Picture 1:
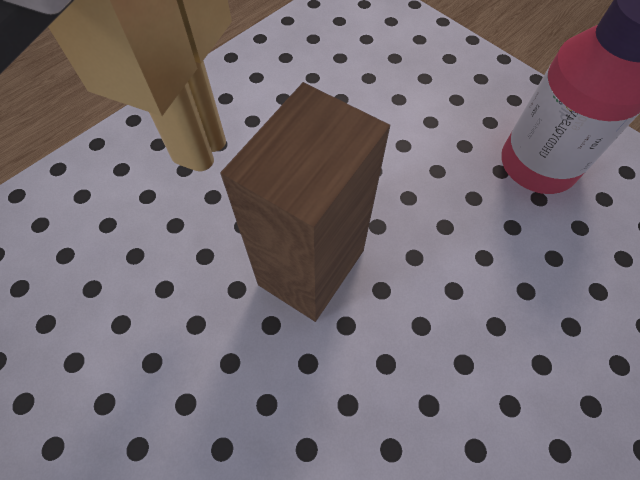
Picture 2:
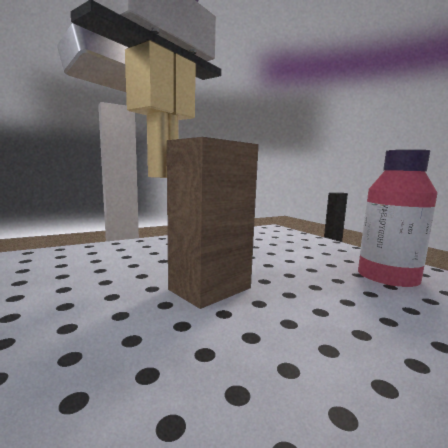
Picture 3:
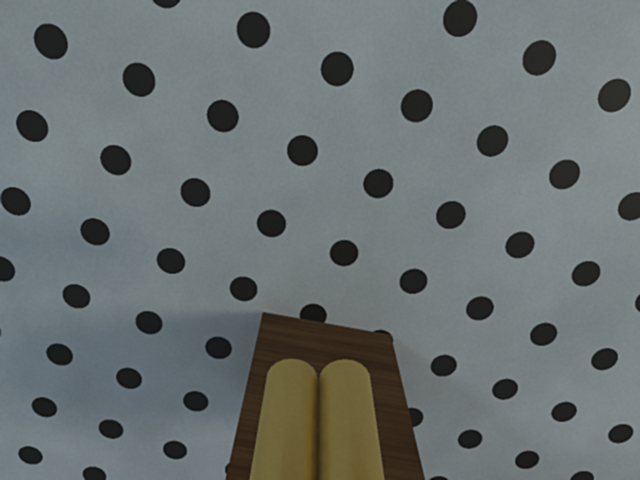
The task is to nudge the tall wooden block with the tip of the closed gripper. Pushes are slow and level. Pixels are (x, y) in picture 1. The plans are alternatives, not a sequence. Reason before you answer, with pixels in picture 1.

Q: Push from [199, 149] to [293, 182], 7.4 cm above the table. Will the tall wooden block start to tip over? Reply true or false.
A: Center of mass: [310, 221]
The push is 7.4 cm up, and the edge of the base is 1.8 cm past the center of mass.
Tipping takes table friction over about 0.2, and most tables have more.
Answer: true

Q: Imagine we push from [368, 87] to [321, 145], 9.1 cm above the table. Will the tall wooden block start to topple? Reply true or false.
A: Center of mass: [310, 221]
The push is 9.1 cm up, and the edge of the base is 2.3 cm past the center of mass.
Tipping takes table friction over about 0.3, and most tables have more.
Answer: true
